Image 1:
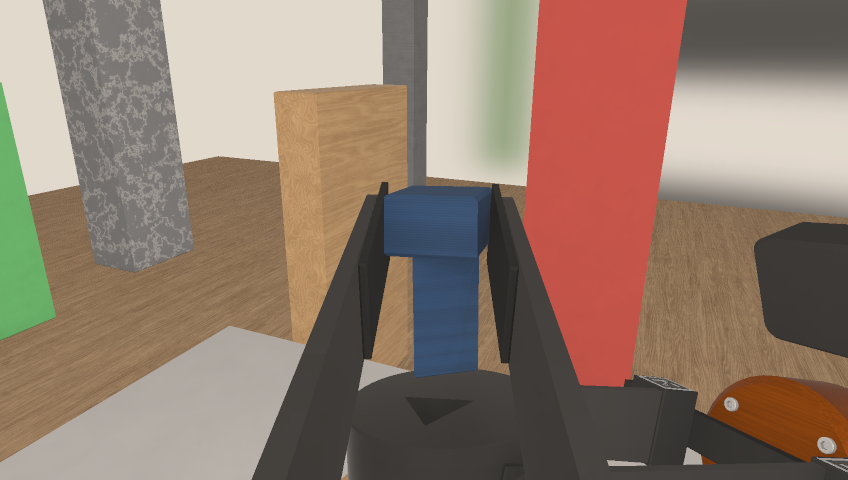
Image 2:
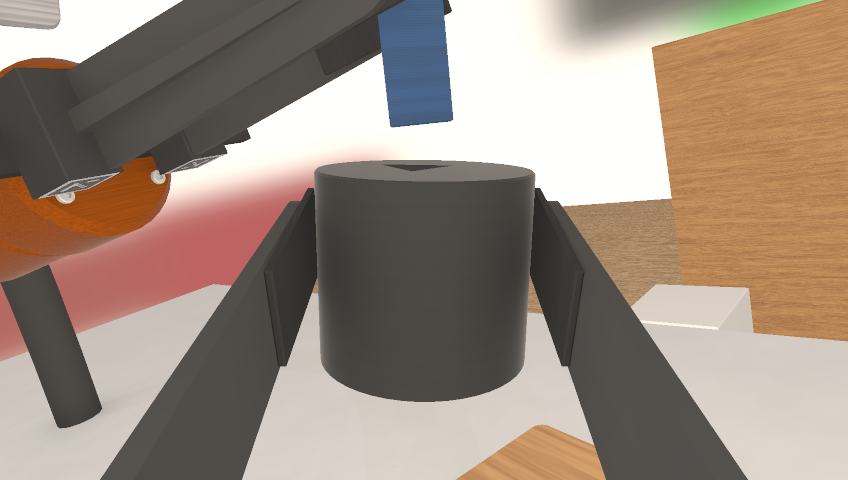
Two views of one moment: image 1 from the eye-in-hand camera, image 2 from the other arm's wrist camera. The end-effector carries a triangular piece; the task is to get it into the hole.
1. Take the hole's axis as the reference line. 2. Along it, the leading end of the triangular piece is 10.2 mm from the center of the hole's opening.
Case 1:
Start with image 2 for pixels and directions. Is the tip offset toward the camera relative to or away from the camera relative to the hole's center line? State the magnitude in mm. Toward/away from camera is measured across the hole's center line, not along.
Toward, 2 mm

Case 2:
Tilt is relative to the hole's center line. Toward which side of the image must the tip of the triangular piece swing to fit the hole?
Left

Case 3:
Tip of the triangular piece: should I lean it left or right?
Left.

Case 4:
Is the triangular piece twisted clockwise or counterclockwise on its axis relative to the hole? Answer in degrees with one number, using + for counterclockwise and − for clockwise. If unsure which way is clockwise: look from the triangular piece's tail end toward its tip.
-33
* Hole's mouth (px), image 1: (434, 407)
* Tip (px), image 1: (441, 366)
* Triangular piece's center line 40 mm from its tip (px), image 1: (440, 210)
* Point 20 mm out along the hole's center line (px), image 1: (431, 330)
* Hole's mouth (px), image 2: (414, 166)
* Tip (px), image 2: (414, 125)
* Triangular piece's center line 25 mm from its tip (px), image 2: (403, 15)
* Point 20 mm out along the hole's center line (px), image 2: (415, 83)
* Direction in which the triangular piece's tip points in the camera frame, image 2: [0.10, 0.97, 0.21]
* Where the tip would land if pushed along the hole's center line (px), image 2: (414, 167)
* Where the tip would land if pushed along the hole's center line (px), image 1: (442, 405)

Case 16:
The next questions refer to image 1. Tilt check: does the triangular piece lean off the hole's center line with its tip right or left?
Left

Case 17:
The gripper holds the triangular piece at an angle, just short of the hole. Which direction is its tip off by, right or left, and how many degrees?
Left, 2 degrees

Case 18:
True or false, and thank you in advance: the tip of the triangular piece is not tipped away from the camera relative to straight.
False

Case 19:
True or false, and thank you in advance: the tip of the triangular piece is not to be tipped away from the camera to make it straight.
True
